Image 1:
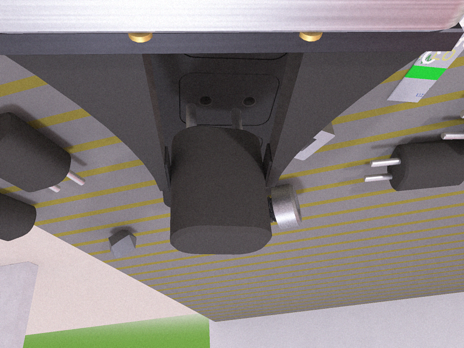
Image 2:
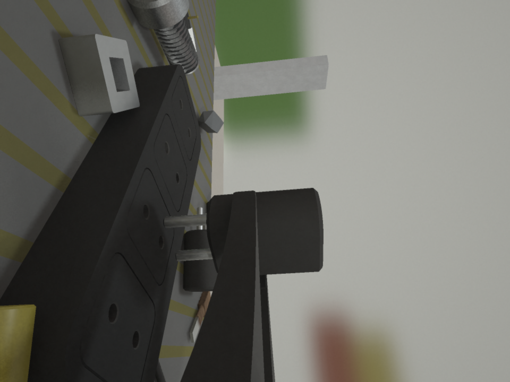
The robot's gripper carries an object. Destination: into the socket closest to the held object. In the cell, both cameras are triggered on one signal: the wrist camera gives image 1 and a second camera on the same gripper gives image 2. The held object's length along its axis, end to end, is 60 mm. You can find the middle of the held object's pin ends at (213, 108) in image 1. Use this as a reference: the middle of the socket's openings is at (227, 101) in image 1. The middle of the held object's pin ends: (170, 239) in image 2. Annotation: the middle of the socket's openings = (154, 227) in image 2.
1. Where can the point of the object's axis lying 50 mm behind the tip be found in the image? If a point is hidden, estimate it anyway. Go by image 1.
(219, 216)

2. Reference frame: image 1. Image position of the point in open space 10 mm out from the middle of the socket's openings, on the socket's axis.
(229, 119)

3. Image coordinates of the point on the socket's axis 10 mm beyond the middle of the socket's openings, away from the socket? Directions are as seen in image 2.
(178, 225)

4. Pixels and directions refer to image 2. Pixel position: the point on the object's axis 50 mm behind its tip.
(293, 231)

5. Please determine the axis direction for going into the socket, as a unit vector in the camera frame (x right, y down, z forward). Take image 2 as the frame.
[-0.99, 0.08, 0.08]

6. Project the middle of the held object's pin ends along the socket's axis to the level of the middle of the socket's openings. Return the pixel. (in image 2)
(158, 240)

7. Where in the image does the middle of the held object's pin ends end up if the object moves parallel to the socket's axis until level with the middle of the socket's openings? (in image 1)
(213, 98)

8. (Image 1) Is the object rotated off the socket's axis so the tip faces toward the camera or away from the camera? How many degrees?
0.0 deg

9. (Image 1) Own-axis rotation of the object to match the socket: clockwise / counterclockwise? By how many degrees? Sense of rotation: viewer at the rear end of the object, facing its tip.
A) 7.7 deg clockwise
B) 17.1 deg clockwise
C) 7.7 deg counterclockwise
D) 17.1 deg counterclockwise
C

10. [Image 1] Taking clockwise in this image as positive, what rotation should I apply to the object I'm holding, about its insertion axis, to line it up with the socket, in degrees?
-7.7°

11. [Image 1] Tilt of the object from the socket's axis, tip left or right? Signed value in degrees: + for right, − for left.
0.0

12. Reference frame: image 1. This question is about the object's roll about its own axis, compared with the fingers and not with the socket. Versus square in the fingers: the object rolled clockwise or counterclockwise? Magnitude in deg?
clockwise, 10.6 deg

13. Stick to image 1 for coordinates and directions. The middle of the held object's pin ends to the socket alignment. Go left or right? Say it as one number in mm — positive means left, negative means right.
-6.1

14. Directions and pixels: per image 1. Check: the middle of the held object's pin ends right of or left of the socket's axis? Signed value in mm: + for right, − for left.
-6.1

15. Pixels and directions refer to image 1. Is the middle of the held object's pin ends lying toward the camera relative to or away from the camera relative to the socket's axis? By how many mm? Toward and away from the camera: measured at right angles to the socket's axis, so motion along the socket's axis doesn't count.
toward, 2.6 mm

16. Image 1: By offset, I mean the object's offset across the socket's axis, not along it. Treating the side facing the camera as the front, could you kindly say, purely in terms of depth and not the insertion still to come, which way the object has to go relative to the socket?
Toward the back

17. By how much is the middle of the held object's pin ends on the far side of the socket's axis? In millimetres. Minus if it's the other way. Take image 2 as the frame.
3.7
